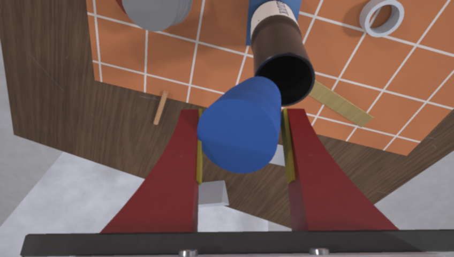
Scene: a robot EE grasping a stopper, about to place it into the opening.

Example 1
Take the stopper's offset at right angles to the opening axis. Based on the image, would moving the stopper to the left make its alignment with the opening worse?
Yes
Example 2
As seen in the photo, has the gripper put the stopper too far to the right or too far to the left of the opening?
It has put it too far to the left.
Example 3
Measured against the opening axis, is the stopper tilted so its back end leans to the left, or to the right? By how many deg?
9.1° left
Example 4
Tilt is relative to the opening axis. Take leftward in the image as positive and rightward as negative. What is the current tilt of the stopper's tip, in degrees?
-9.1°
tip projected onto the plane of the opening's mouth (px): (257, 90)
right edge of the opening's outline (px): (312, 77)
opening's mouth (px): (283, 82)
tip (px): (258, 98)
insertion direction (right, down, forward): [0.09, -0.62, 0.78]
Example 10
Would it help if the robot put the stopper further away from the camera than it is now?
No
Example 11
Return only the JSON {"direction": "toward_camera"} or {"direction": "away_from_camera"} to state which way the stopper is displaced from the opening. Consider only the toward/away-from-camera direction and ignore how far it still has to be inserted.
{"direction": "away_from_camera"}
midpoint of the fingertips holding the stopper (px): (242, 112)
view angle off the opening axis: 28.8°
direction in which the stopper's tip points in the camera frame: [0.29, -0.41, 0.86]
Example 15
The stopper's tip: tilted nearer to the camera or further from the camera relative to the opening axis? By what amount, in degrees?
14.9° further
